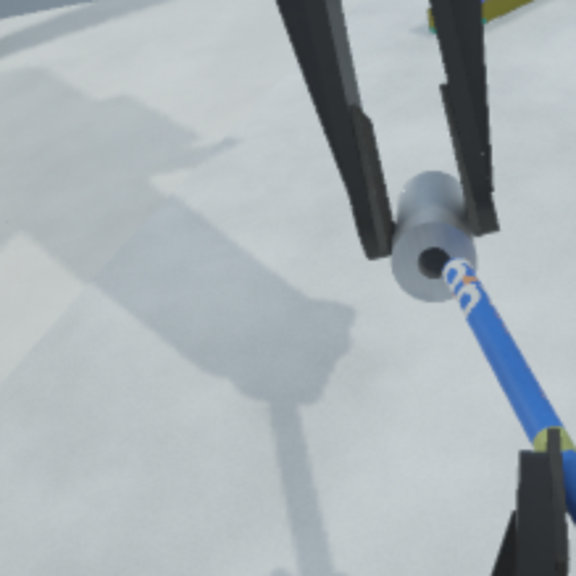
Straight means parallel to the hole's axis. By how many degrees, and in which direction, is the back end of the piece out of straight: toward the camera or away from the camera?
12°, away from the camera

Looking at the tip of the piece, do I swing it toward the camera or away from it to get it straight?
Away

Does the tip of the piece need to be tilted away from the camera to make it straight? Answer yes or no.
yes

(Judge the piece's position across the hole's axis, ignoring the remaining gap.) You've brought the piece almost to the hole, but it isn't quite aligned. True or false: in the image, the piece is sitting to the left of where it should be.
False

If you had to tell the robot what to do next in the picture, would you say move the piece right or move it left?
I'd say move it left.

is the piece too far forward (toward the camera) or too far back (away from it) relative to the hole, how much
too far forward, 1.3 mm

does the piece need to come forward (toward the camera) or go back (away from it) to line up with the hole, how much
back, 1.3 mm

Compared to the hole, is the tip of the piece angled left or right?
Left.

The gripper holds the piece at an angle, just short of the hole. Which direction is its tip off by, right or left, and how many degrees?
Left, 14 degrees
